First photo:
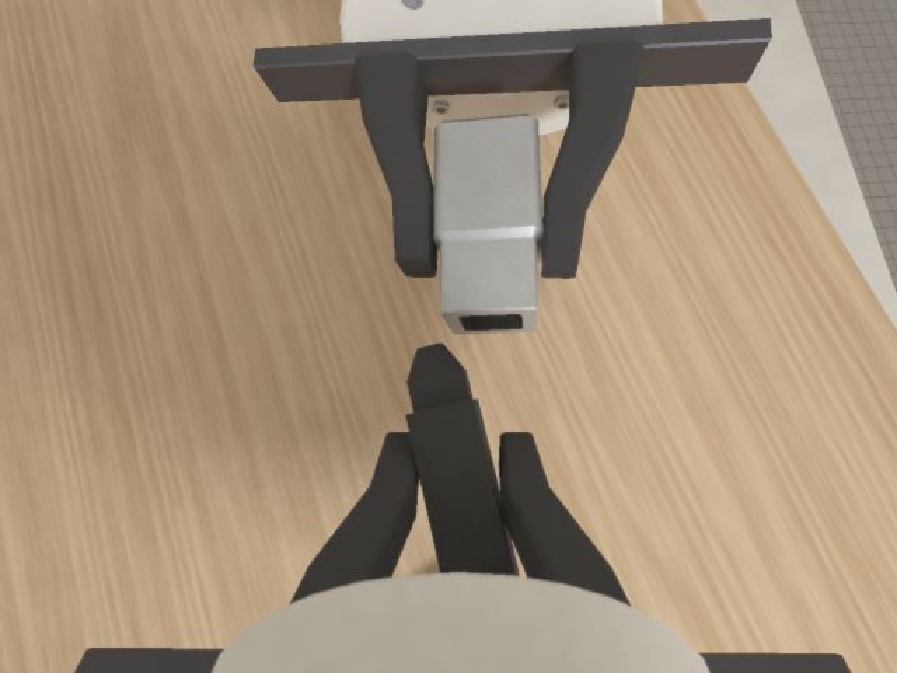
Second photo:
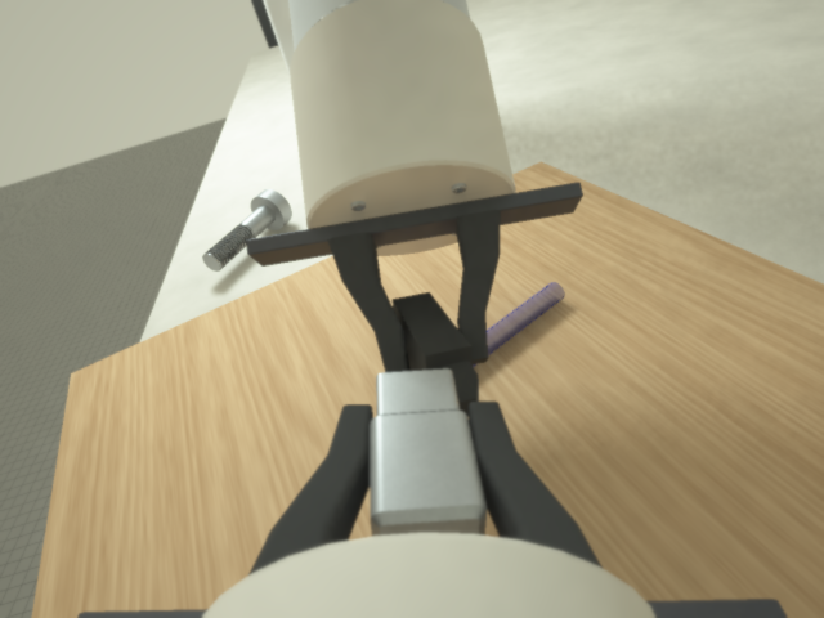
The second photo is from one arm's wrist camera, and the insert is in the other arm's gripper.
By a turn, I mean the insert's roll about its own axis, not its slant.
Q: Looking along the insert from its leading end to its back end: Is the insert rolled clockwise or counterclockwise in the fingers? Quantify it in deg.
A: clockwise, 5°
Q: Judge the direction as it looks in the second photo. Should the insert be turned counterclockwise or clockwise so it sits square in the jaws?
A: counterclockwise
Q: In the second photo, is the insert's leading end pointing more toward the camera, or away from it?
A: toward
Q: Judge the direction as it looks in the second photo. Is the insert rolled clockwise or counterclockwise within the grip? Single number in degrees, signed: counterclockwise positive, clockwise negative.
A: -5
